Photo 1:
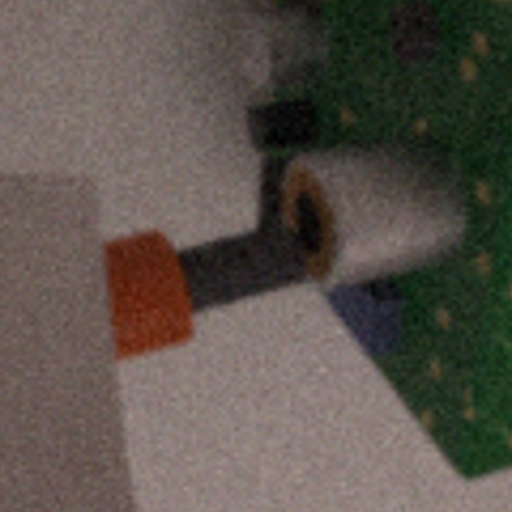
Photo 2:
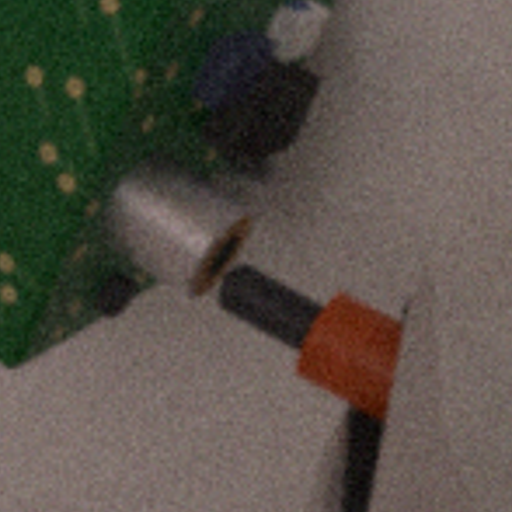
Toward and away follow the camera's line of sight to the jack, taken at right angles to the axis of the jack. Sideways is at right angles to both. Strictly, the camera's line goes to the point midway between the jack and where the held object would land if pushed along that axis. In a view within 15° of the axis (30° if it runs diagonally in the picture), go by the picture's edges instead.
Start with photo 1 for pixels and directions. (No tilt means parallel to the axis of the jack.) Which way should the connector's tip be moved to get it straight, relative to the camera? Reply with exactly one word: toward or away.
away

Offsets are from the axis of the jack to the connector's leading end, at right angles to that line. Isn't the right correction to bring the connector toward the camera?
No

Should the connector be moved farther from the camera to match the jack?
Yes

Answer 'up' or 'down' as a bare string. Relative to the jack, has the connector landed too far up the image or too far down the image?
down

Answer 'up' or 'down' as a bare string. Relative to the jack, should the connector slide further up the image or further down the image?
up

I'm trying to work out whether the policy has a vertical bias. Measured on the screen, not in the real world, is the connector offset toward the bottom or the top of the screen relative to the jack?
Bottom

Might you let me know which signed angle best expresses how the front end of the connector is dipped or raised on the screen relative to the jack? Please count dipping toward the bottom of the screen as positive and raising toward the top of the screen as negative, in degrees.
-4°

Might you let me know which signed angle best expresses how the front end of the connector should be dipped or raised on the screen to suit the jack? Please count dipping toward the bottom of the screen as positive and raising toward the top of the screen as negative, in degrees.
+4°
